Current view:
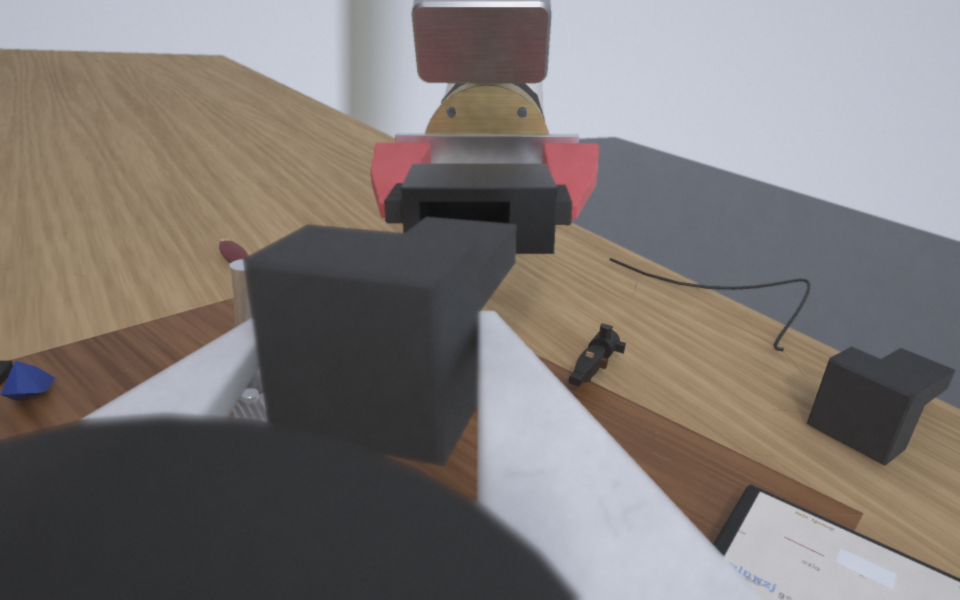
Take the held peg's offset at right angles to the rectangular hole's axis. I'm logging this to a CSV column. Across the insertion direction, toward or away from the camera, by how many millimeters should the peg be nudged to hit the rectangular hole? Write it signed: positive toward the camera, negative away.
-5.1
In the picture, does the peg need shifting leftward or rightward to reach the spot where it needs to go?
It needs shifting leftward.
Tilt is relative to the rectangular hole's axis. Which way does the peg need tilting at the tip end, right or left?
Left
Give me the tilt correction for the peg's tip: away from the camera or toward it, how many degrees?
Away from the camera, 2°
